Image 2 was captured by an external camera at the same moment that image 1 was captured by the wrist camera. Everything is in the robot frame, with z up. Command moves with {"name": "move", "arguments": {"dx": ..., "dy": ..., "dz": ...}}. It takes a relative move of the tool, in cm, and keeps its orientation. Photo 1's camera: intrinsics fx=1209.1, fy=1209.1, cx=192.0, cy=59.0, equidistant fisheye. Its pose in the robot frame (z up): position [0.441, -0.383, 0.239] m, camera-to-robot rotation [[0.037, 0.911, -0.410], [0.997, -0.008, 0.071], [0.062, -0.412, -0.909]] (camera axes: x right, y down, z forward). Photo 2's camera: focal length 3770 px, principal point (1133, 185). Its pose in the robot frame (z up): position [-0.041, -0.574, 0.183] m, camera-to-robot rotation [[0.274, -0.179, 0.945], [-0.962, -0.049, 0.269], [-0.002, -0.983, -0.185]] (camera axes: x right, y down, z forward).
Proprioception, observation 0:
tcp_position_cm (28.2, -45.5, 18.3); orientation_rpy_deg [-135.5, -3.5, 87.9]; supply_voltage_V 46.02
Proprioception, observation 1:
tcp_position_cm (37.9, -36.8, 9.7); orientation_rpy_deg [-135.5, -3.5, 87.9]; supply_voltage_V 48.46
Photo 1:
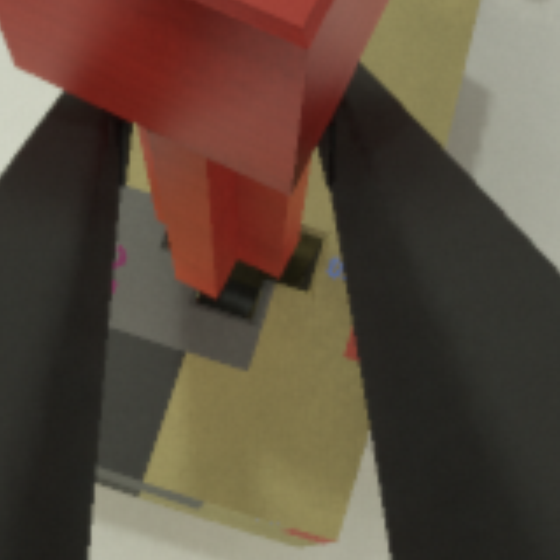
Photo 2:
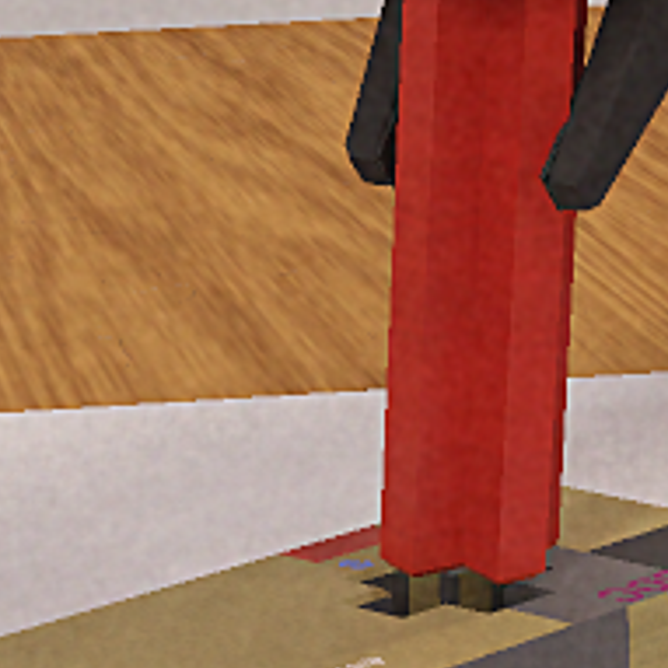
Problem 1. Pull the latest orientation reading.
[-135.5, -3.5, 87.9]

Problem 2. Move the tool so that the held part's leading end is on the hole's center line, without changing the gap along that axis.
{"name": "move", "arguments": {"dx": 0.1, "dy": 0.4, "dz": 0.0}}

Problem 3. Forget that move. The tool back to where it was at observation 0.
{"name": "move", "arguments": {"dx": -9.7, "dy": -8.7, "dz": 8.6}}

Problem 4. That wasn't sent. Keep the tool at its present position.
{"name": "move", "arguments": {"dx": 0.0, "dy": 0.0, "dz": 0.0}}
